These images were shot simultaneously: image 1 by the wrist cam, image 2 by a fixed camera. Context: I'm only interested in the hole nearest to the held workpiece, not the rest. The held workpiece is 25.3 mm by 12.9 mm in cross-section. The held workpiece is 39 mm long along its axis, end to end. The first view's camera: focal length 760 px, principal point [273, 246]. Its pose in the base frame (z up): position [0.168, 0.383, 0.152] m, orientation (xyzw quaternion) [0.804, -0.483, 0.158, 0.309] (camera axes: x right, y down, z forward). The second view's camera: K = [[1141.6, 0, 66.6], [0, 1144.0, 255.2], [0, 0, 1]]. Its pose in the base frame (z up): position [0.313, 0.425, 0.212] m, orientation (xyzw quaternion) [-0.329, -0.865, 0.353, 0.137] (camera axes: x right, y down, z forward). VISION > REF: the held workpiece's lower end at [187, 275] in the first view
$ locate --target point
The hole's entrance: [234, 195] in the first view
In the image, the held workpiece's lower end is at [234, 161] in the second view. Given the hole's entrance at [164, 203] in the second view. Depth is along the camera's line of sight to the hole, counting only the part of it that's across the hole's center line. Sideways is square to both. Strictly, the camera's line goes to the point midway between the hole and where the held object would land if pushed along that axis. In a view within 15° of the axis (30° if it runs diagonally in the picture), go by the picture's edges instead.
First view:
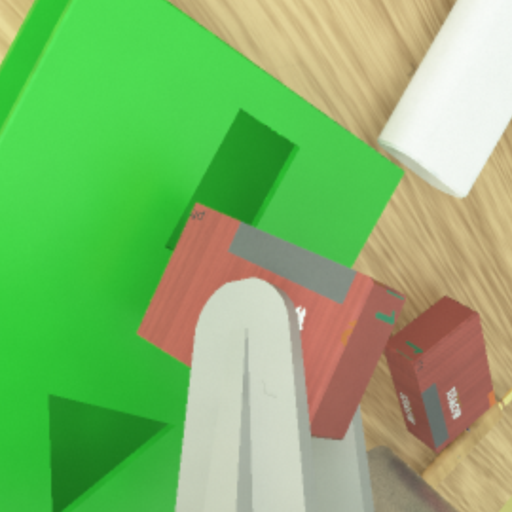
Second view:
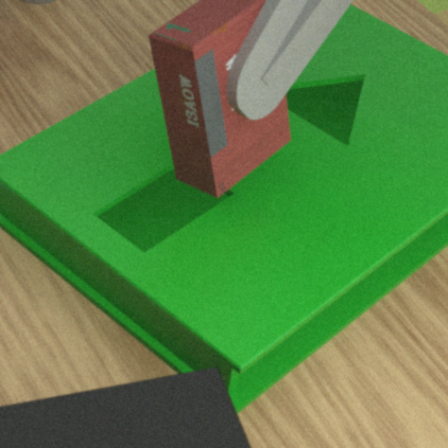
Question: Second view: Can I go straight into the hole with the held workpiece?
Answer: No. Swing the held workpiece's rear end 13.2° right and 3.3° toward the camera, pivoting on its tip. Shift the held workpiece 0.015 m left and 0.010 m toward the camera. Then slide it straight in.
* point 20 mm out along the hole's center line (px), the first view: [294, 229]
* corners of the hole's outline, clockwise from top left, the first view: [240, 108], [300, 147], [229, 275], [164, 246]
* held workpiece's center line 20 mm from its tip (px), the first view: [266, 316]
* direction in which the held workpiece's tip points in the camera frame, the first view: [-0.73, -0.32, 0.60]
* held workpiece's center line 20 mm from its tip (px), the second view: [223, 89]
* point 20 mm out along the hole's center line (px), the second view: [169, 136]
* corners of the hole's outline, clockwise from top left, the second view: [92, 213], [181, 157], [234, 193], [144, 252]
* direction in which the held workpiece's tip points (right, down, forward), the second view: [0.21, 0.75, 0.63]
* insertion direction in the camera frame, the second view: [0.00, 0.70, 0.71]
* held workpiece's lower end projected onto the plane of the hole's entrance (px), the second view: [231, 182]
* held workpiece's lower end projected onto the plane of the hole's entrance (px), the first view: [171, 262]
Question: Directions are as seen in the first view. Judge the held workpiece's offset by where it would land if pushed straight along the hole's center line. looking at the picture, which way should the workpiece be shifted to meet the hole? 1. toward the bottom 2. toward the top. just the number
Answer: 2
